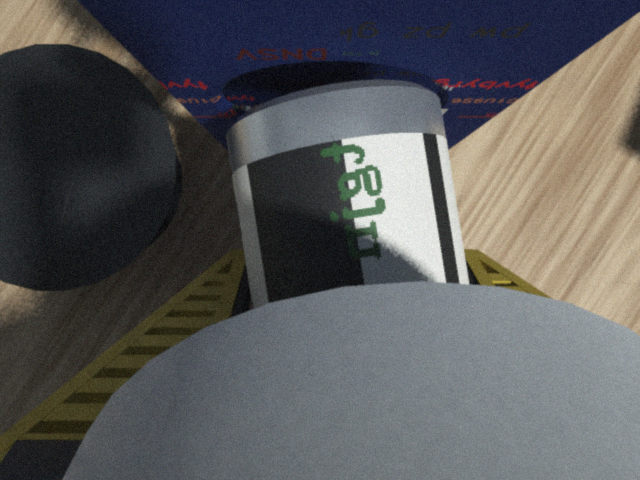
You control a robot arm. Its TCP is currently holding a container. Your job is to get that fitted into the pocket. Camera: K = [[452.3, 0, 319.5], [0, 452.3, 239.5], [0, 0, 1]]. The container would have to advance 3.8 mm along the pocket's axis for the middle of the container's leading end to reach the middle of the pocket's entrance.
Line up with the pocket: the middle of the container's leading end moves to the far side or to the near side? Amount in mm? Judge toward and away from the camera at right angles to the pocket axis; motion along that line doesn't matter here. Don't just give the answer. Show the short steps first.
Leading end at x=331, y=117, pocket at x=330, y=106
Gap along the axis ≈ 3.8 mm
Pushed straight in, it lands at x=331, y=101
Its miss has a component of 5.4 px to the near side
Scale that way ≈ 1.25 px/mm
Offset = 5.4 / 1.25 = 4.3 mm
Answer: far side, 4.3 mm
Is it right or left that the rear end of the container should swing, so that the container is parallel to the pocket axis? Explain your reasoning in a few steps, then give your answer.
Leading end at x=331, y=117
30 mm back along its center line: x=350, y=239
If it were straight, that would be at x=331, y=241
The difference has a component of 19.5 px right
At about 4.15 px/mm, that's 19.5 / 4.15 = 4.7 mm
Its rear end leans asin(4.7 / 30) = 9° that way, so its leading end points left
Answer: left
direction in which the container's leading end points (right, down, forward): [-0.16, -0.99, 0.00]
